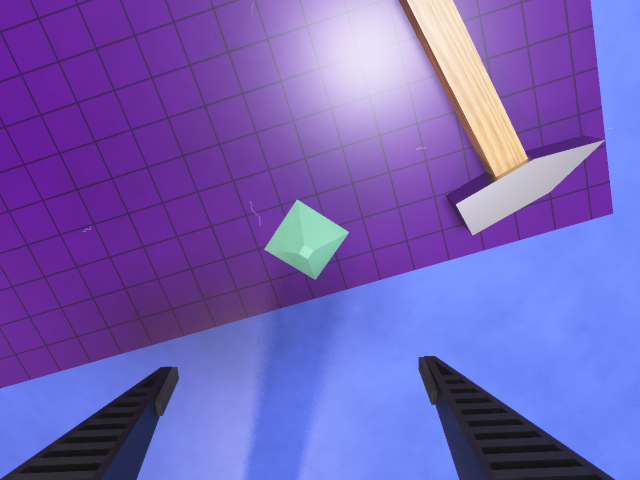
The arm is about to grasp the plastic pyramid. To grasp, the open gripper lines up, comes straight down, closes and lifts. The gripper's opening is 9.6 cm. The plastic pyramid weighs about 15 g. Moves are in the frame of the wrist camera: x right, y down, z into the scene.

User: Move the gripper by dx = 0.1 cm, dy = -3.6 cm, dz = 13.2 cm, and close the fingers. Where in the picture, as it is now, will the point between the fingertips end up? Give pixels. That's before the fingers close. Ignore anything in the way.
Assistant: [308, 261]

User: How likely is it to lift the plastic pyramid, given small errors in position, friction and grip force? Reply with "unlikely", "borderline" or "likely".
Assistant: unlikely

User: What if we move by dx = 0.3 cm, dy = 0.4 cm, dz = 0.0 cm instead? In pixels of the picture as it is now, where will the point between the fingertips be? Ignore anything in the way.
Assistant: [305, 378]

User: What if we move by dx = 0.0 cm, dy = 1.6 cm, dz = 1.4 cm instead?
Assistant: [300, 395]

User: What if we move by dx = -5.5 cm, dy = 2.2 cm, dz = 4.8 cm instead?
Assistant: [193, 385]

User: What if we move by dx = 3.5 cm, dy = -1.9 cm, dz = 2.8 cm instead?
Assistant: [377, 310]

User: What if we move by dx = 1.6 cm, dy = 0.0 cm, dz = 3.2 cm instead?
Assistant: [335, 349]

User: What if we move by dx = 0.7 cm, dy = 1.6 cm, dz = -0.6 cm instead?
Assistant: [314, 413]

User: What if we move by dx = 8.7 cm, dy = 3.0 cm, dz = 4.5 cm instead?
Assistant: [479, 404]
